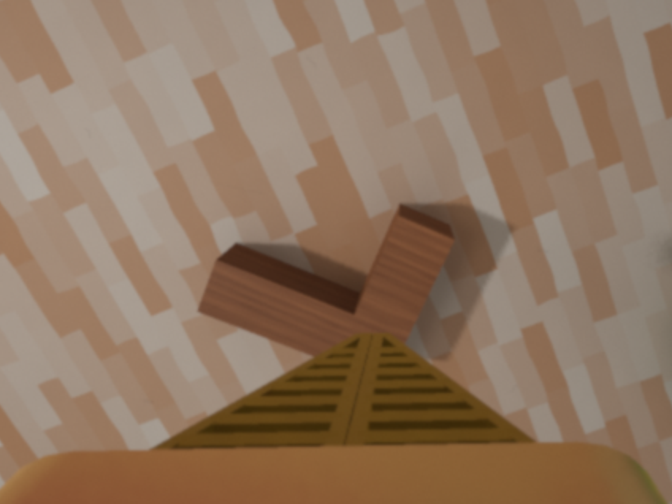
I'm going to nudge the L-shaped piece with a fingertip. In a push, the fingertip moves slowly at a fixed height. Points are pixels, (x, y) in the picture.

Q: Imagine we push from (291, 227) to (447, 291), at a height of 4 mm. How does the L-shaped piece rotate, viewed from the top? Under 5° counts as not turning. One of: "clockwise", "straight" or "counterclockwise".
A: clockwise
